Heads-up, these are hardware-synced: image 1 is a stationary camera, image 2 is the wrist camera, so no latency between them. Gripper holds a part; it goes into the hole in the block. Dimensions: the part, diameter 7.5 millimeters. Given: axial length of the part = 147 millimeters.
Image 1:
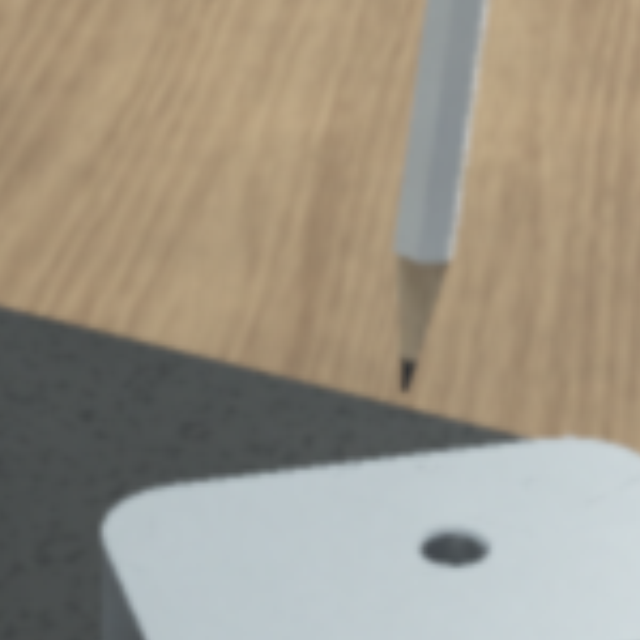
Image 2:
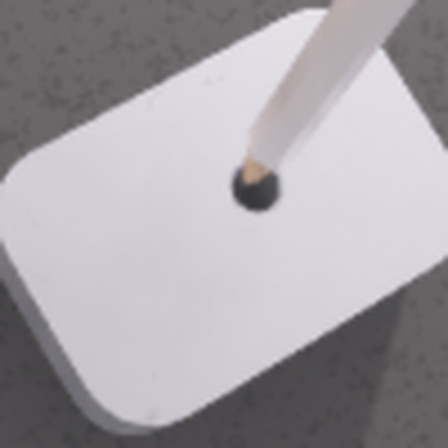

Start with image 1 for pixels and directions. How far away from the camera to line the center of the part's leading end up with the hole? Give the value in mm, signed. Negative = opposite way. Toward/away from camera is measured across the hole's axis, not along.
2.8

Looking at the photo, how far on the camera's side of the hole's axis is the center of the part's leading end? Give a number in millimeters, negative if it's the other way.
2.8

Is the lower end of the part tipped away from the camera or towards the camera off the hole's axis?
towards

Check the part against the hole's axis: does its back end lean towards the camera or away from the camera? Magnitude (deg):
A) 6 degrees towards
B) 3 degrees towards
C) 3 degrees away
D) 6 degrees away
D

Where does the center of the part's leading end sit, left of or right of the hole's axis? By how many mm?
left, 6.5 mm

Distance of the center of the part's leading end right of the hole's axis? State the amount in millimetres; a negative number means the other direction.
-6.5

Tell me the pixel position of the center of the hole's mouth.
(453,546)

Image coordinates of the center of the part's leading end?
(404,391)

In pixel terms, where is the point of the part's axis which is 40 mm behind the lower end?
(448,68)

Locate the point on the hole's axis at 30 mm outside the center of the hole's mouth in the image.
(462,324)

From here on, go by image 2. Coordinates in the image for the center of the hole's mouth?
(256,187)

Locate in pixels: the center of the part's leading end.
(243,184)

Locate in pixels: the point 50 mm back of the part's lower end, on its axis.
(332,58)

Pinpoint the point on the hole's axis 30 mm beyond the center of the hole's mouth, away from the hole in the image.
(290,148)

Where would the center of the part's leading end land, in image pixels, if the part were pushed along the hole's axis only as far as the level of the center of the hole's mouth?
(221,210)

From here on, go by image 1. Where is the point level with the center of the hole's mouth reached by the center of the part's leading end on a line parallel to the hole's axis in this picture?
(398,556)
